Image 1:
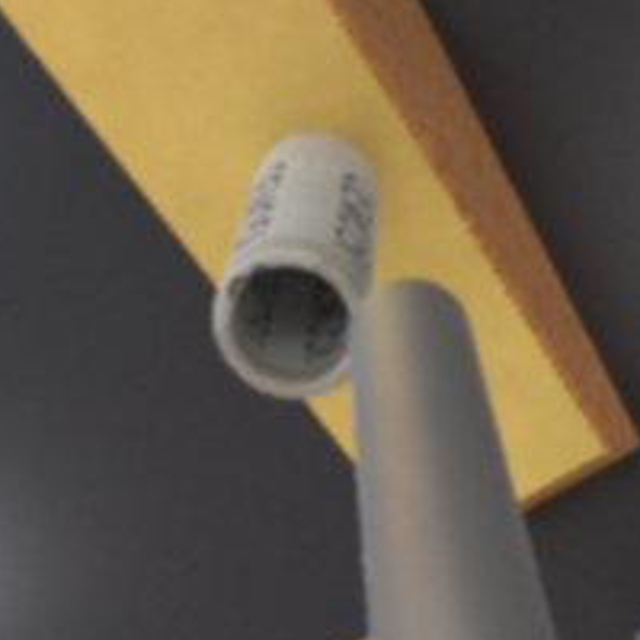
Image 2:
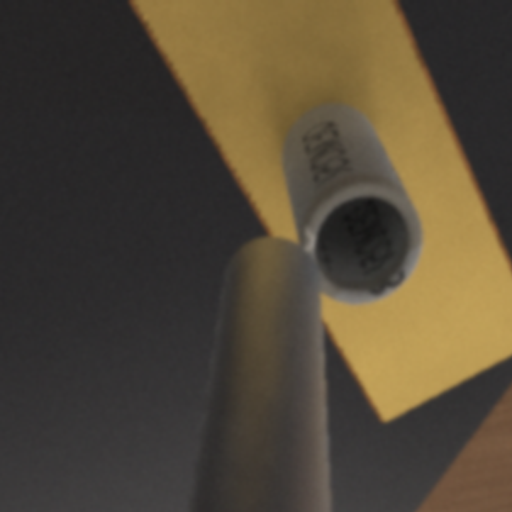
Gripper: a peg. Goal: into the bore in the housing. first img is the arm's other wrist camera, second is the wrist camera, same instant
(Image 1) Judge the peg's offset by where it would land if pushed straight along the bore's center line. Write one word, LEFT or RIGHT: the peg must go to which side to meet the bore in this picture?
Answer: LEFT

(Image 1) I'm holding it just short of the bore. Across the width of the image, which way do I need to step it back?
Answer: To the left.

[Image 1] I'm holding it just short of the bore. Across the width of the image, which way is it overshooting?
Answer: To the right.

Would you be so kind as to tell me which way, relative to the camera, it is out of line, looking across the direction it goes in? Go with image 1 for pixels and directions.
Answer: Toward the camera

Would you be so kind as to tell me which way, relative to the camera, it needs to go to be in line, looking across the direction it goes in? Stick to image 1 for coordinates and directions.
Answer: Away from the camera

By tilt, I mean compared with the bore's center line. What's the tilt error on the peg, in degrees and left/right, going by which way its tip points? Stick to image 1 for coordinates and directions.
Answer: 4° left

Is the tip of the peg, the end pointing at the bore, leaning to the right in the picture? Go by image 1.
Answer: No
